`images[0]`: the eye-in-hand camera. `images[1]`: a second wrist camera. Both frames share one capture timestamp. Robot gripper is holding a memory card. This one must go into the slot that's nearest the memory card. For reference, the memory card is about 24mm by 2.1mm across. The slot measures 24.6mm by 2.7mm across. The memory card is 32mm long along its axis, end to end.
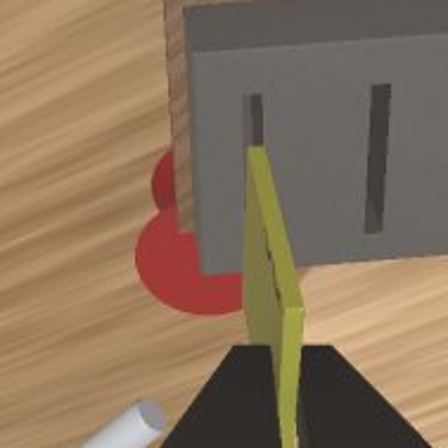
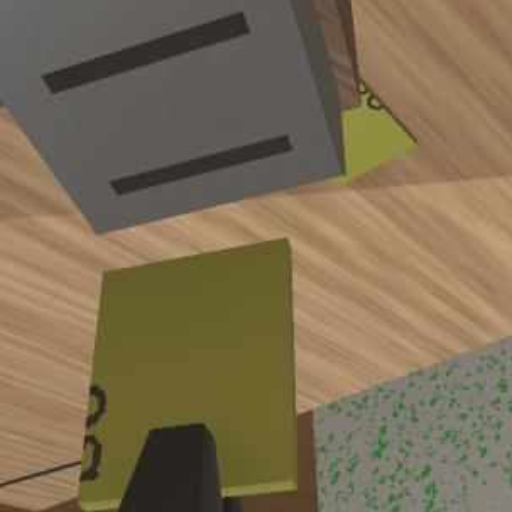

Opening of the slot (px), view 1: [253, 172]
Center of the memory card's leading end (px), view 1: [252, 225]
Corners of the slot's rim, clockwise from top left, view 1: [242, 95], [262, 93], [263, 242], [245, 243]
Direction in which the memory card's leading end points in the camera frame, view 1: [-0.07, -0.57, 0.82]
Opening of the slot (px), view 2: [198, 166]
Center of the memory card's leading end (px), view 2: [194, 259]
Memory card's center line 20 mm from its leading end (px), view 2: [188, 399]
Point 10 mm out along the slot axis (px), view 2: [195, 225]
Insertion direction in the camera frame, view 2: [0.02, -0.88, 0.48]
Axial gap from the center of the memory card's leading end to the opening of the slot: 13.7 mm
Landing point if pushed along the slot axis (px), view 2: [198, 178]
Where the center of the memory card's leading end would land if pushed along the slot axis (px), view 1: [240, 168]

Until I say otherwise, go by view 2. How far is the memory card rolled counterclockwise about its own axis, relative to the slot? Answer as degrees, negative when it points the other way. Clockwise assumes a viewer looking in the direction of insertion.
-3

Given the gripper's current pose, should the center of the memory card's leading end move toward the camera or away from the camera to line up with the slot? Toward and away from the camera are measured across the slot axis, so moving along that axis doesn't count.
Toward

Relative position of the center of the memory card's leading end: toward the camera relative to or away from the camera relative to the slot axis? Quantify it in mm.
Away, 2.0 mm

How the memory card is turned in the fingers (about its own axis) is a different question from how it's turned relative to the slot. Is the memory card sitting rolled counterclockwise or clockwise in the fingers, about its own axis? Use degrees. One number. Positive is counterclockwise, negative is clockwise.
0
